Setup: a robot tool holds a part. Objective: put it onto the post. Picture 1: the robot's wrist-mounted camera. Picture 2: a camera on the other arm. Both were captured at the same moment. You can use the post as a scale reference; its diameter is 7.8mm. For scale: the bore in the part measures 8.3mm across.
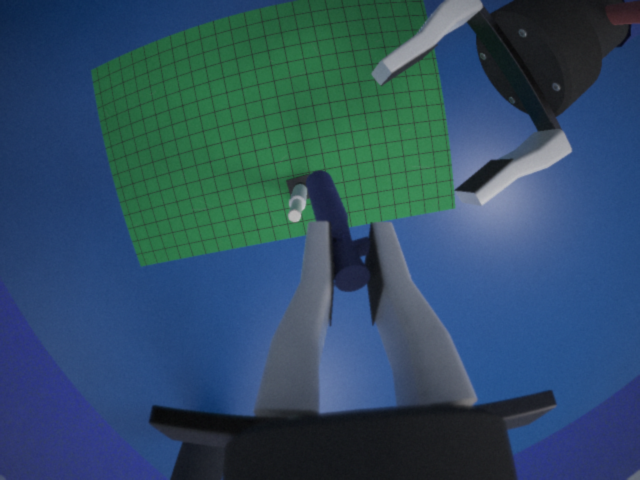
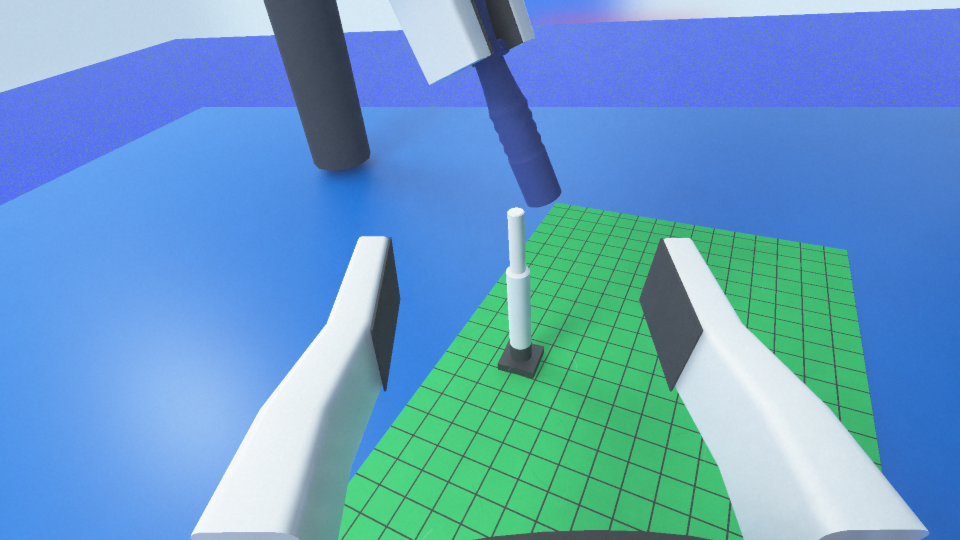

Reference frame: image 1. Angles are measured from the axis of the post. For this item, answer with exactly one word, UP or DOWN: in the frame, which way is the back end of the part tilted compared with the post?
DOWN
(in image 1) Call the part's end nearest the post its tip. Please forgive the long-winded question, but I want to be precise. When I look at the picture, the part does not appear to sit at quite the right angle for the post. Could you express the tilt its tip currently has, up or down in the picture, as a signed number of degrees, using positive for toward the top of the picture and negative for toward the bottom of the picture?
+18°
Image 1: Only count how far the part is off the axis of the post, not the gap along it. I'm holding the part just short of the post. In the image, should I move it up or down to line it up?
down
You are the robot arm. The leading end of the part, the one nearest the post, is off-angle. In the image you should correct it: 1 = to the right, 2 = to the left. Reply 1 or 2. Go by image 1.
1
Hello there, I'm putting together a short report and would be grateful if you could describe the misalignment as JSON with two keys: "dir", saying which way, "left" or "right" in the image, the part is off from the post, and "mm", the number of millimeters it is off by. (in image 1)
{"dir": "right", "mm": 15}
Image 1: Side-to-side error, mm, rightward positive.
15 mm
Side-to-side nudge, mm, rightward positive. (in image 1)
-15 mm
